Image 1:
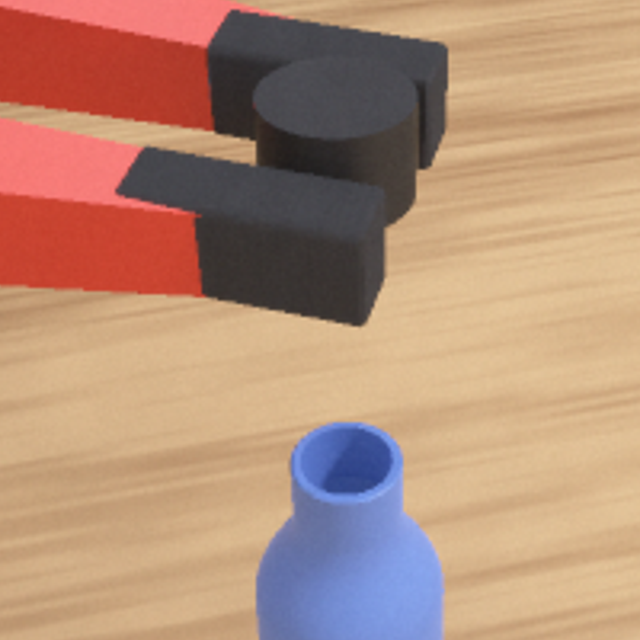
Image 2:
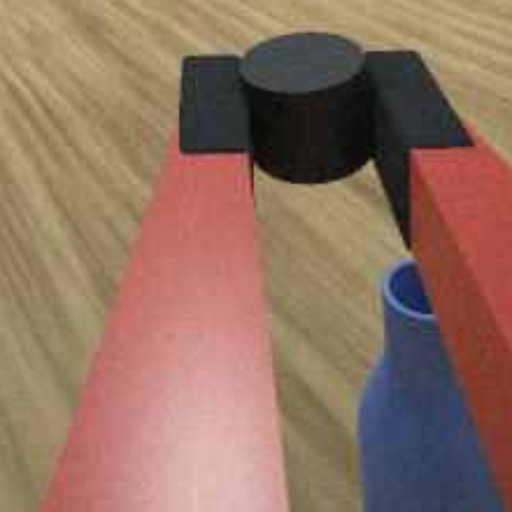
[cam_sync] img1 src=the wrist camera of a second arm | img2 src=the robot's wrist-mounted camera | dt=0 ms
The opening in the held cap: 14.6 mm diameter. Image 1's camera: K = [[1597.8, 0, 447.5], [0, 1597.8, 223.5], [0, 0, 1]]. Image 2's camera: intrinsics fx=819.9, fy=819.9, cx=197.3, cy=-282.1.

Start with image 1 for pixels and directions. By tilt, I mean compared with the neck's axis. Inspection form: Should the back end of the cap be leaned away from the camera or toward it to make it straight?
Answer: The back end should be leaned 3° toward the camera.

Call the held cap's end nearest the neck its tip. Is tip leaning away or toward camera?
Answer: toward

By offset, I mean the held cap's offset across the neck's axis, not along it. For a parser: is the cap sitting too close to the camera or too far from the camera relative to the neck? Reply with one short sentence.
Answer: It is too far from the camera.

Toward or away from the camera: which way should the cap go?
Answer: Toward the camera

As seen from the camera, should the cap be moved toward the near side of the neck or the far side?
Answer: near
